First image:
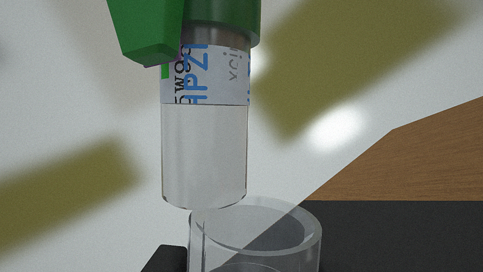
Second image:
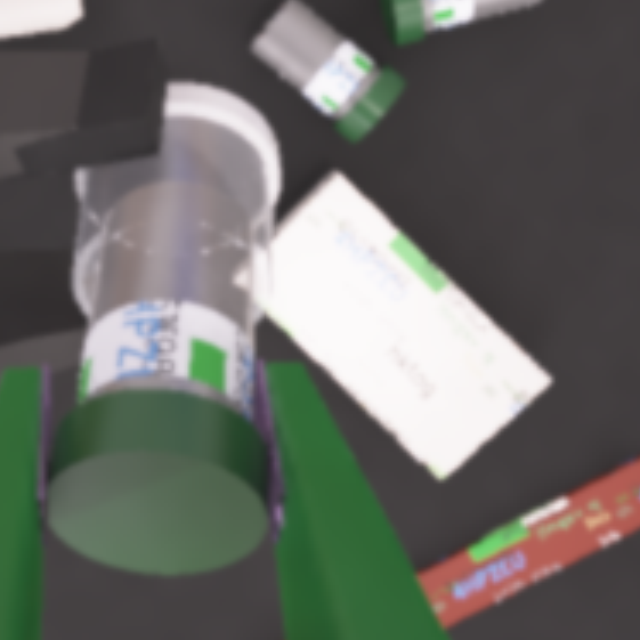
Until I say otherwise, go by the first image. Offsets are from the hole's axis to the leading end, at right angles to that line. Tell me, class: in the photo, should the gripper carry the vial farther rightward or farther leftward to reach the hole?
It should carry it farther rightward.
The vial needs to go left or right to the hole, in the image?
Right
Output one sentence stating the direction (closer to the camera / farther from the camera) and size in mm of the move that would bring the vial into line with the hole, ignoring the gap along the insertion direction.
Move it 6.3 mm closer to the camera.
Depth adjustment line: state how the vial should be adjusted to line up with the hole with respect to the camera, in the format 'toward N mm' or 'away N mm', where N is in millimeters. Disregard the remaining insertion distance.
toward 6.3 mm
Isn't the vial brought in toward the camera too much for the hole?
No
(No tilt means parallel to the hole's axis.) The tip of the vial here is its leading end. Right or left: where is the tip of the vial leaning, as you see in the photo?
right
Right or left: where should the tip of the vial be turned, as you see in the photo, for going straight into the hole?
left
